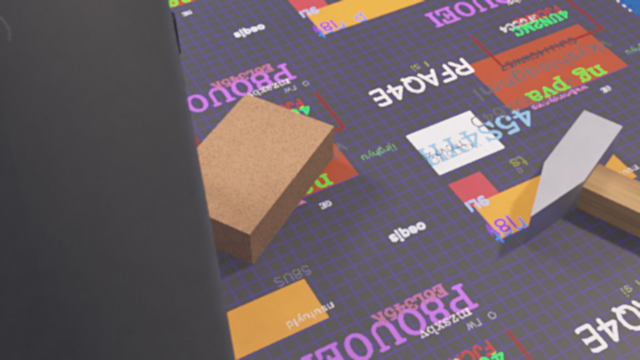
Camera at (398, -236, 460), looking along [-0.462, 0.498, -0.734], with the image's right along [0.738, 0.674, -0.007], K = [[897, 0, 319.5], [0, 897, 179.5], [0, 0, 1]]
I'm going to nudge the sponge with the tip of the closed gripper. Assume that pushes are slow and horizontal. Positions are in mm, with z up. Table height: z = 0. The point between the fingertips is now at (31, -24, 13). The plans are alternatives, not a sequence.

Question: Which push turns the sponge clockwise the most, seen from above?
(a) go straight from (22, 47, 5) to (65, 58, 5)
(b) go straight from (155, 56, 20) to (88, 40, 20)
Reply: (a)

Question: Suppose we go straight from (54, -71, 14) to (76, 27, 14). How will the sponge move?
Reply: It slides along with almost no turn.

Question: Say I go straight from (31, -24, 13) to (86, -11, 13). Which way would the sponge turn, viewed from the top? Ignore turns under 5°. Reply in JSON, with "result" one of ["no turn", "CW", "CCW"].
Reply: {"result": "CCW"}

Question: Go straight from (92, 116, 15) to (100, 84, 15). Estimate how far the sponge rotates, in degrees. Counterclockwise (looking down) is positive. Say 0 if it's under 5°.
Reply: -9

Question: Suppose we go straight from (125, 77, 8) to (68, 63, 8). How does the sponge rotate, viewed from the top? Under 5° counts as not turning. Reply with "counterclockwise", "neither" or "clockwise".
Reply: counterclockwise

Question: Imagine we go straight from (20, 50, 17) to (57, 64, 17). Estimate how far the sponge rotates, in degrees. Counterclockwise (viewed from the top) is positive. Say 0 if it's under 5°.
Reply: -20

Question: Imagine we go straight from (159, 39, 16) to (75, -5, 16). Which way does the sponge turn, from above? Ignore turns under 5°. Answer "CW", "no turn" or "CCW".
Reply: CW
